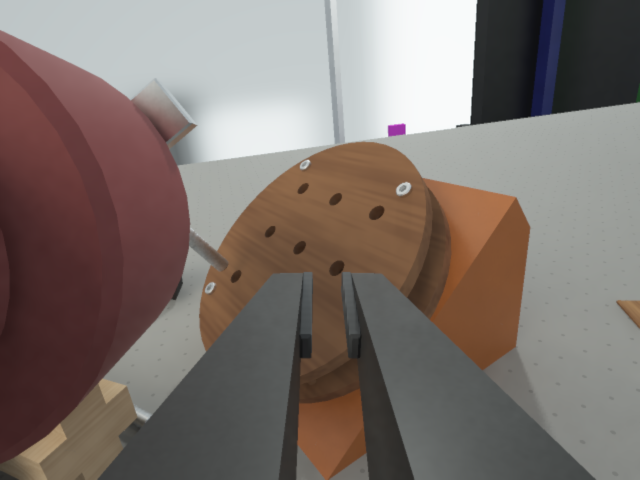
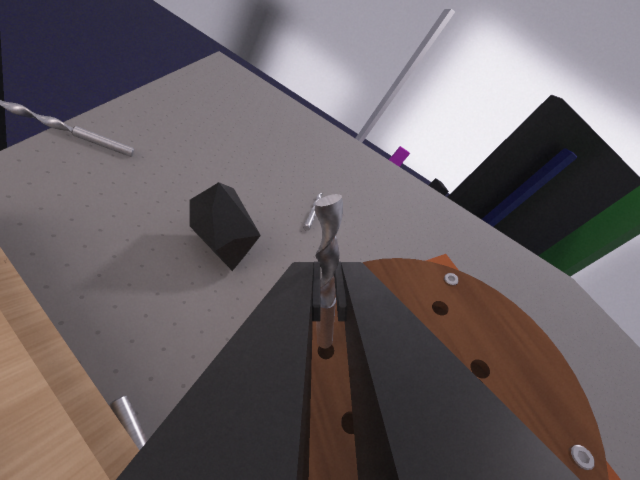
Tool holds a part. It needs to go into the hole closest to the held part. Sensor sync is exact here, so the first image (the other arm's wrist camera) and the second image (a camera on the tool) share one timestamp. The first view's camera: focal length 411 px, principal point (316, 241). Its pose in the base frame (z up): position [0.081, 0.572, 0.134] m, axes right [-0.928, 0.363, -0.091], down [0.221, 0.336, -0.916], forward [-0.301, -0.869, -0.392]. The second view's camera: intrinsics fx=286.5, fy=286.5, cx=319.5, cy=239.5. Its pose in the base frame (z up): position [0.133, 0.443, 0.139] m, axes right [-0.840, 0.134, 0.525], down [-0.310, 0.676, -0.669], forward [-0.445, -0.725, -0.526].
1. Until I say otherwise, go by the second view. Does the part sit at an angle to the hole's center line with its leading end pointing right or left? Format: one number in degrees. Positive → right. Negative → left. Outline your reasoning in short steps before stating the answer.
Leading end at (324, 341)
50 mm back along its center line: (326, 269)
If it were straight, that would be at (313, 280)
The difference has a component of 15.3 px right
At about 3.5 px/mm, that's 15.3 / 3.5 = 4.4 mm
Its rear end leans asin(4.4 / 50) = 5° that way, so its leading end points left
Answer: -5

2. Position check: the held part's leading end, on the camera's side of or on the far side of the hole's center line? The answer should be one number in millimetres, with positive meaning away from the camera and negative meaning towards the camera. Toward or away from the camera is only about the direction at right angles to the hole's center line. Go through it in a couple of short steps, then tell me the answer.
The second view: leading end at (324, 341), hole at (325, 350)
The first view: leading end at (224, 266), hole at (235, 276)
Let g be the gap along the axis, d the offset away from the second view's camera, and s the offset to the right in the second view
s ≈ 0.3 mm
In the second view it looks 3.7 mm out along the axis: 0.3 g + 0.95 d = 3.7
In the first view it looks 7.4 mm out along the axis: 0.85 g + 0.52 d - 0.1 s = 7.4
Solving: g = 7.9 mm, d = 1.4 mm
Answer: 1.4

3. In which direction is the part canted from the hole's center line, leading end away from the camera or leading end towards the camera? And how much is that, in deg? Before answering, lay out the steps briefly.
If it were straight, the part would be seen about 19° from end-on
It's seen about 23° from end-on
Its rear end leans 23 - 19 = 4° away from the camera, so its leading end points towards the camera
Answer: Towards, 4°

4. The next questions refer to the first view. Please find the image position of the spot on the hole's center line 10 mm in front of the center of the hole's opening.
(221, 266)

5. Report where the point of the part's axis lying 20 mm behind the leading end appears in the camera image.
(195, 241)

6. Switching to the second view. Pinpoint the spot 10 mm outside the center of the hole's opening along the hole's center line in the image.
(324, 342)

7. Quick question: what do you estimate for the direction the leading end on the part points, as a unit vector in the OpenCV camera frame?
[0.00, 0.67, 0.74]

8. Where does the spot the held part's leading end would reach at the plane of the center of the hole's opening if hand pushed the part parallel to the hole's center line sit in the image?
(325, 347)

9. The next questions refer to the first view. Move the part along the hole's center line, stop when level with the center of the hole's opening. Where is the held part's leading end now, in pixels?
(235, 274)
